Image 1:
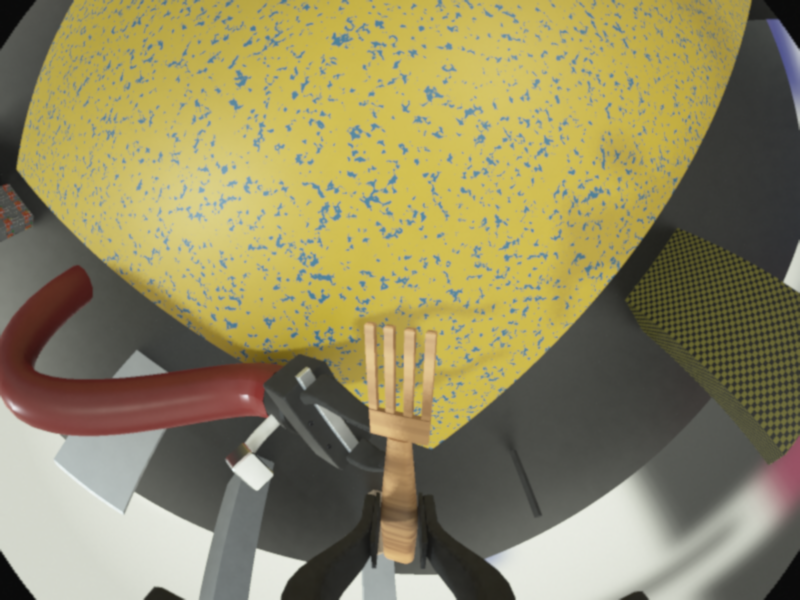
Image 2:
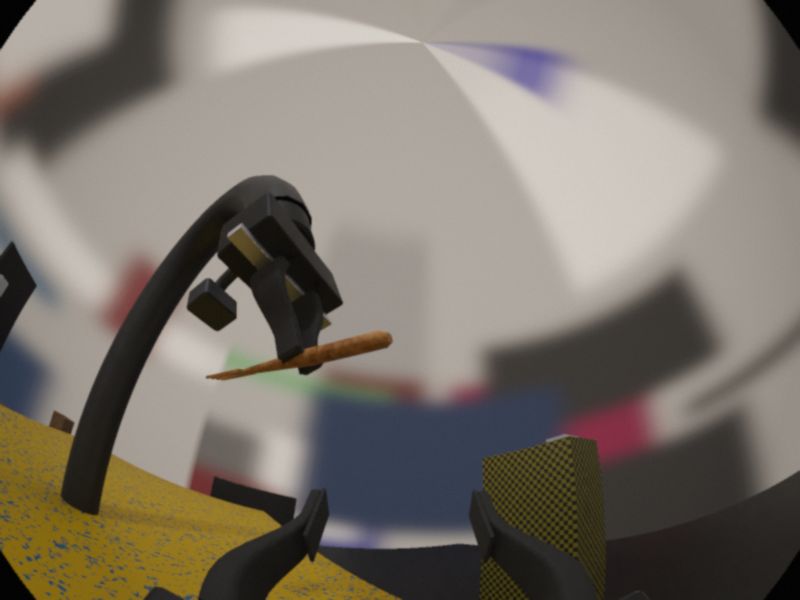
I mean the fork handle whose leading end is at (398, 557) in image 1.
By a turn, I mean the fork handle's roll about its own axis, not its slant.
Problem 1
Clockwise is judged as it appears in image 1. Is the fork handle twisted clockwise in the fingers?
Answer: Yes
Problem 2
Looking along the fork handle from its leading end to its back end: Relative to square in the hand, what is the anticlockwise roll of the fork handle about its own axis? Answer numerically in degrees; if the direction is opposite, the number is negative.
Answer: 18
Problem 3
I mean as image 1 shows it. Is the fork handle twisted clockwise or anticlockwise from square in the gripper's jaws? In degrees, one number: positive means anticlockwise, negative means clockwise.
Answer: -18
